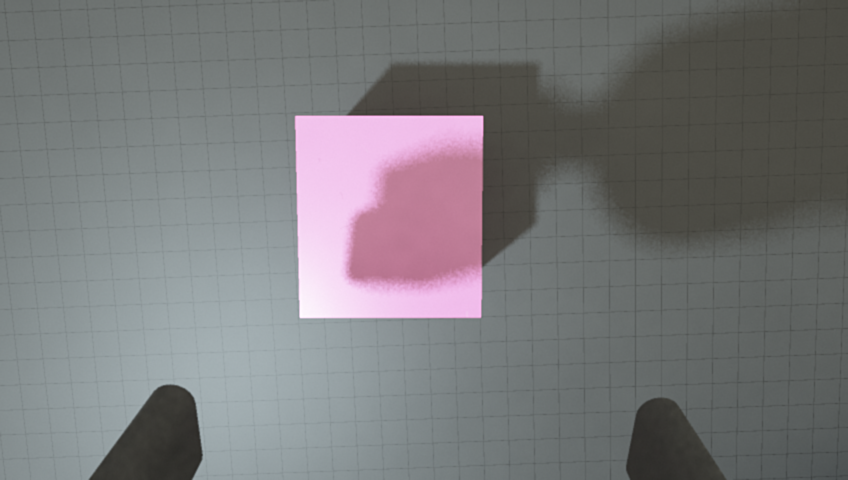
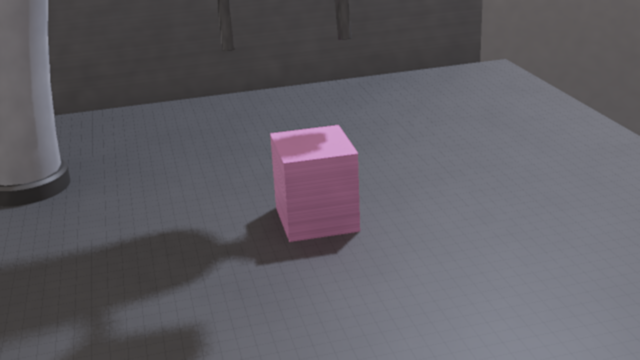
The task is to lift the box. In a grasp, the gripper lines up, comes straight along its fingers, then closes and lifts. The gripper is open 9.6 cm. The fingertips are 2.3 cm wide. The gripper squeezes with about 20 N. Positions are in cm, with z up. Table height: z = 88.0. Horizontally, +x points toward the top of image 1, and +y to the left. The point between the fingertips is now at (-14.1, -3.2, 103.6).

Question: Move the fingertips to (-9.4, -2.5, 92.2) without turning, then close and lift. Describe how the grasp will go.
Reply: It's held firmly, and lifts cleanly.

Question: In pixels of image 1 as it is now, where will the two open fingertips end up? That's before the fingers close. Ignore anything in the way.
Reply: (283, 200) and (517, 207)

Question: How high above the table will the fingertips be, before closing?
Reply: 4.2 cm

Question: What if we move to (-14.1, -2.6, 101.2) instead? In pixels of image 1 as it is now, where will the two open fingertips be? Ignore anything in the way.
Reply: (210, 390) and (574, 400)

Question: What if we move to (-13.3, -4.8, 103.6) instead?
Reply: (270, 393) and (703, 404)

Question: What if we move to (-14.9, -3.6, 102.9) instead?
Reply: (228, 446) and (632, 457)
